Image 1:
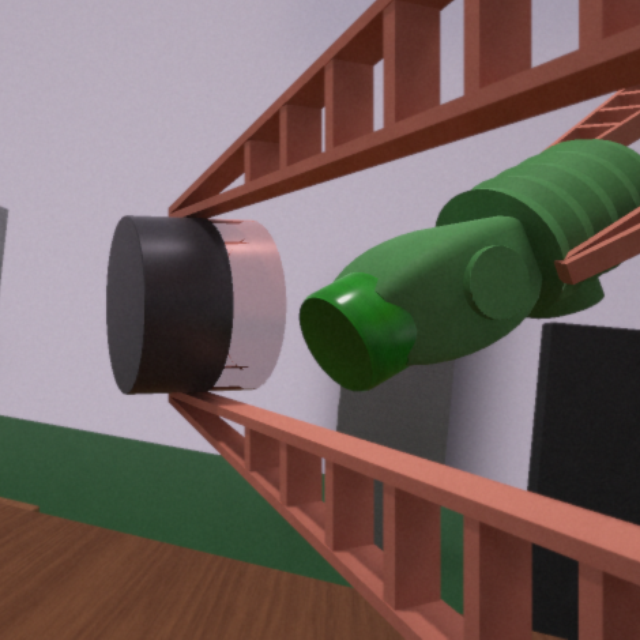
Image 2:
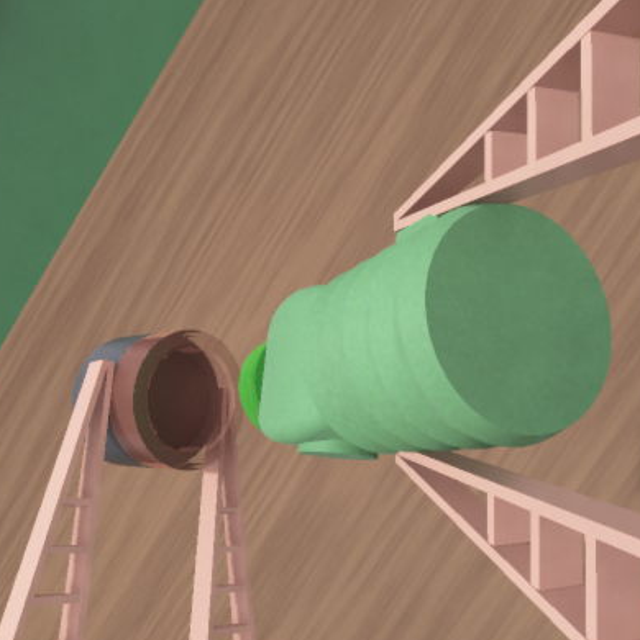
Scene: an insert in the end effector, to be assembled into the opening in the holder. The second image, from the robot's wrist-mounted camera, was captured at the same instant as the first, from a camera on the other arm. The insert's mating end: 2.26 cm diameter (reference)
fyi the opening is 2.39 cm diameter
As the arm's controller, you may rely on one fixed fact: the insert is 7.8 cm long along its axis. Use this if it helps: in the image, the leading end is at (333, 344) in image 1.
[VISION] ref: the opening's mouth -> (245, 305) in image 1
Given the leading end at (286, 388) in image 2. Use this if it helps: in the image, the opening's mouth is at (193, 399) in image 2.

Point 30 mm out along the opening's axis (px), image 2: (289, 397)
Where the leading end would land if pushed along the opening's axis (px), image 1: (237, 346)
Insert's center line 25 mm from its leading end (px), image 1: (425, 293)
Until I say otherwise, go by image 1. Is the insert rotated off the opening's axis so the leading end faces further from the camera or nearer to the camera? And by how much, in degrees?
0 deg
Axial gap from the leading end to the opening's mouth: 21.1 mm
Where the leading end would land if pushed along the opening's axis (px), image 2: (222, 390)
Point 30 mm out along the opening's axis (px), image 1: (381, 305)
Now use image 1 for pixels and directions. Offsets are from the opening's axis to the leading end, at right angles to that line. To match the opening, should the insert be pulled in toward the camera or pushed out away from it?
Pulled in
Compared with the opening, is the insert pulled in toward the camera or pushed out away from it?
Pushed out
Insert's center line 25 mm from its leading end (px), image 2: (335, 373)
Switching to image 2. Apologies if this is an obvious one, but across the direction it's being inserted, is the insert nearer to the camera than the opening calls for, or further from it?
further
